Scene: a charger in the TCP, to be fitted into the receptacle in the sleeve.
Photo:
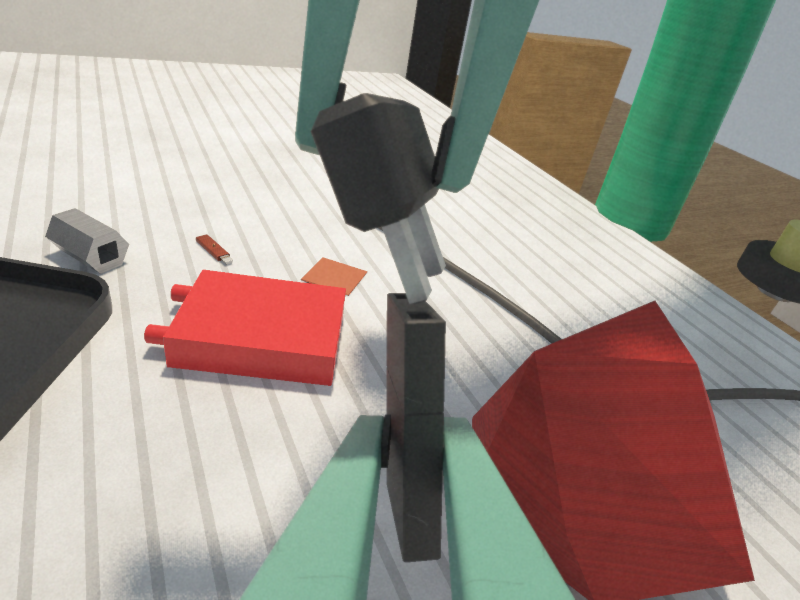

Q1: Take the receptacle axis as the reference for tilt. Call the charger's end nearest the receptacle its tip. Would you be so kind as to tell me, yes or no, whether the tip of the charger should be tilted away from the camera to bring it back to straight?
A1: No

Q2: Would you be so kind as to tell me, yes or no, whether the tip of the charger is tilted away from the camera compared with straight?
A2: Yes

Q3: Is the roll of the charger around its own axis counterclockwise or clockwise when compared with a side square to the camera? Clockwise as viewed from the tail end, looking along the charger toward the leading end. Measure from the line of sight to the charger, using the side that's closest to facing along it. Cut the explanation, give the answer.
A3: Clockwise

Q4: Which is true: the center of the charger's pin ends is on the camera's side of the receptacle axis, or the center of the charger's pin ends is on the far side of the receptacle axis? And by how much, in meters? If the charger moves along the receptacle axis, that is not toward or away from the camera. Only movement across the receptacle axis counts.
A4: Far side, 0.006 m

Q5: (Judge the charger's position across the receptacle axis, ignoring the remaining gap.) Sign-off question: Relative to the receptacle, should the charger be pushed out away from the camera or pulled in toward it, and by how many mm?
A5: In toward the camera, 6 mm

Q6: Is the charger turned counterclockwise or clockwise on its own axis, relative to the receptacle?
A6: Clockwise

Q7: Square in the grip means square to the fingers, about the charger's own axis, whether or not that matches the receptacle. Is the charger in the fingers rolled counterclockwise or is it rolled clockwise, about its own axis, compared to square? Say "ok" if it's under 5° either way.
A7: Clockwise

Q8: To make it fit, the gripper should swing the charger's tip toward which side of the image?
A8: Left

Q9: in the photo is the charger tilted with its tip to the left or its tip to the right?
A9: right
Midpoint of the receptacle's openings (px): (412, 304)
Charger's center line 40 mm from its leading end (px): (370, 114)
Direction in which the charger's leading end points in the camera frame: [0.33, 0.92, 0.23]
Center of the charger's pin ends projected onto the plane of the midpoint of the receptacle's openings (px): (429, 300)
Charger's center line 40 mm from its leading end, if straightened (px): (433, 104)
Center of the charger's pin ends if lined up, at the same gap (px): (412, 288)
